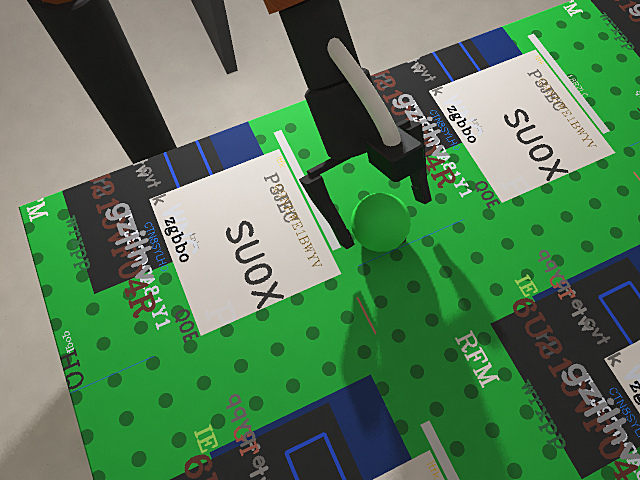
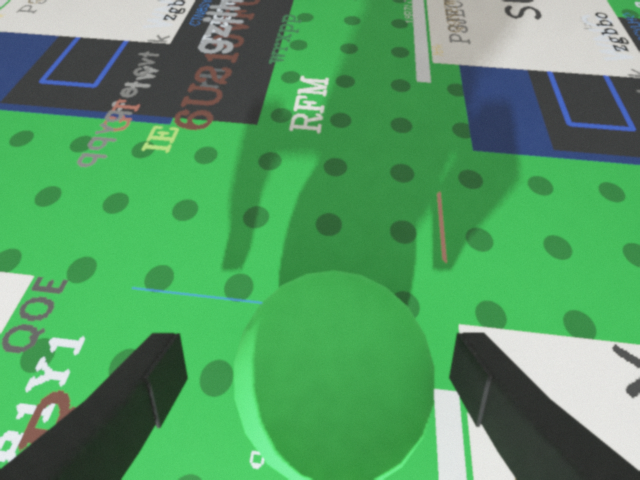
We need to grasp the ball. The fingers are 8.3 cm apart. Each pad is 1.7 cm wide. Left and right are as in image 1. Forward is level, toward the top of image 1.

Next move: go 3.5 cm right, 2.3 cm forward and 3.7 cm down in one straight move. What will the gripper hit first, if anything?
The ball
